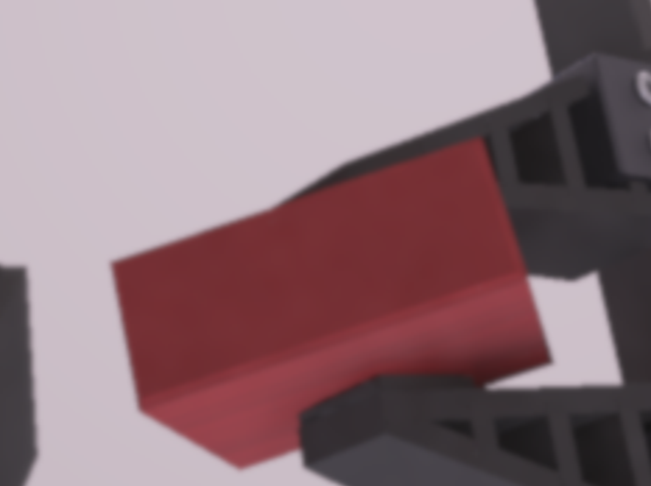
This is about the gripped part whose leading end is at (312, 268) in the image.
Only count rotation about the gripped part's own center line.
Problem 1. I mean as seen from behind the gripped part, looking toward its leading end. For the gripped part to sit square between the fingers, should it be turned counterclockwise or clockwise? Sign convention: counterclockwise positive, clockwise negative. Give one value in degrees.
7
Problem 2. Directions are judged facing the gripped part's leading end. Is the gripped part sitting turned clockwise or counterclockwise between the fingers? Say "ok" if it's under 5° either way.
counterclockwise
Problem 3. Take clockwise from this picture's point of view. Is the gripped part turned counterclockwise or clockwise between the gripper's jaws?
counterclockwise
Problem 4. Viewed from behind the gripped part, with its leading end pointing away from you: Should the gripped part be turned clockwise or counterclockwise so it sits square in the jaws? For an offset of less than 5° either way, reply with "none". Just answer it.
counterclockwise
